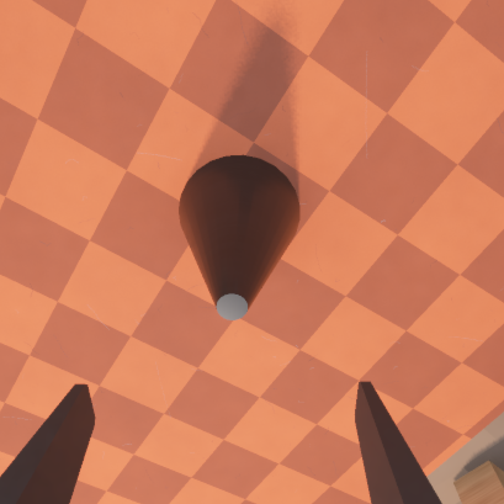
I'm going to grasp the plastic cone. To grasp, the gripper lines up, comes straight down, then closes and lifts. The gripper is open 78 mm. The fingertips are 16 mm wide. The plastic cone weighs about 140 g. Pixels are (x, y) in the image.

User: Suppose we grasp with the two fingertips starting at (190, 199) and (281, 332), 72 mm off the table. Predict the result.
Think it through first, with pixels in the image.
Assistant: Way in: clear.
The fingers overlap it by 26 mm from their tips.
Width at the pads: 27 mm
Once gripped, the pads press on it about 15° from head-on.
Weight: about 140 g
Center of mass: (237, 236), 3 mm horizontally from the middle of where it's gripped
The pads can hold that.
Answer: It's held firmly, and lifts cleanly.
